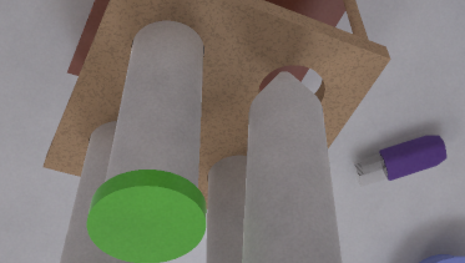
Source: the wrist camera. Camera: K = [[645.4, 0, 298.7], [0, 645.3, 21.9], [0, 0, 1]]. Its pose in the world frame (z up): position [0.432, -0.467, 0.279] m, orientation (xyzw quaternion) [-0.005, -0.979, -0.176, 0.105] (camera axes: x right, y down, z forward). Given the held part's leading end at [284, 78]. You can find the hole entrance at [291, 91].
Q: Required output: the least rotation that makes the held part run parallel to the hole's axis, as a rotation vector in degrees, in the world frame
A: [-5, -3, 1]
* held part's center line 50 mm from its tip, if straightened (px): [298, 188]
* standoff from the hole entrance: 4 mm
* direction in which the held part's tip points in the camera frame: [-0.04, -0.47, 0.88]
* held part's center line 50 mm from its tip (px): [288, 176]
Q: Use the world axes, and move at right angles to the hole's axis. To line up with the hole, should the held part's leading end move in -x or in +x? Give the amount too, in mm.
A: -x, 3 mm
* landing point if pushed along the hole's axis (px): [283, 72]
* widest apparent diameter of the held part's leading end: 17 px
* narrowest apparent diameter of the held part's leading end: 14 px
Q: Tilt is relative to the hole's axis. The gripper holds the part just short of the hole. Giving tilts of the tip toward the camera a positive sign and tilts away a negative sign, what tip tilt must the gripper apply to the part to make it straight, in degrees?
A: +6°
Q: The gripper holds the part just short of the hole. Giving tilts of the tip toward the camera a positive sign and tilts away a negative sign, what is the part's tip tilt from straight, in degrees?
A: -6°
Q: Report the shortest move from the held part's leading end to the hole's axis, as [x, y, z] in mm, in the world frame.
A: [-3.5, 8.8, -1.7]
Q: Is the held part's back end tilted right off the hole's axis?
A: no
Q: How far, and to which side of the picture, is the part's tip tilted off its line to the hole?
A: 3° to the right
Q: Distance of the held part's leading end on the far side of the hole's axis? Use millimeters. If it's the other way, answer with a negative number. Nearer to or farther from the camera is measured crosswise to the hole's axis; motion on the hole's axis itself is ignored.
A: -9
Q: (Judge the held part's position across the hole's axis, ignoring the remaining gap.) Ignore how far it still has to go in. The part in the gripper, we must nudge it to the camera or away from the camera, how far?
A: Away from the camera, 9 mm.
